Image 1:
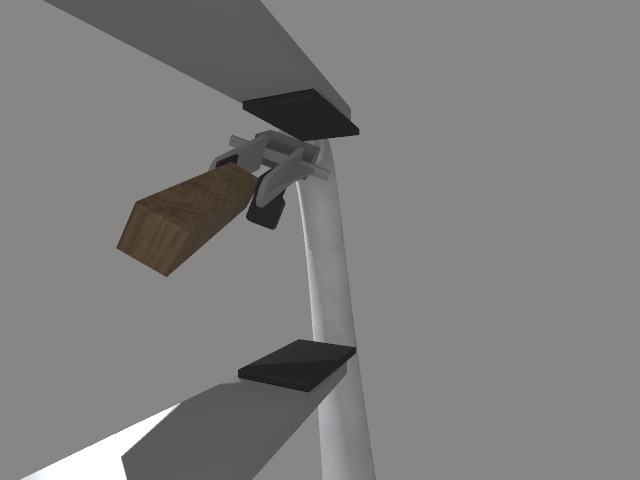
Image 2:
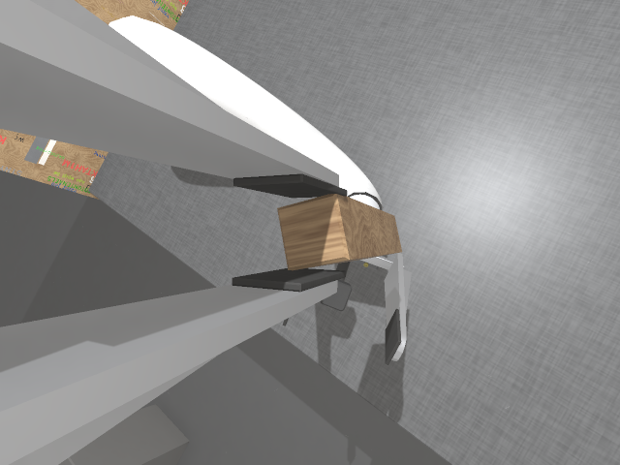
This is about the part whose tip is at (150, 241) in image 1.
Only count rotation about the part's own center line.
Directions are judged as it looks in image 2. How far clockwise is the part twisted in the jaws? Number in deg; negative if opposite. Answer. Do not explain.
-13
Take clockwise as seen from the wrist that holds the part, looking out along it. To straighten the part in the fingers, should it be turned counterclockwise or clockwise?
clockwise
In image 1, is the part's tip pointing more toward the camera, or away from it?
toward
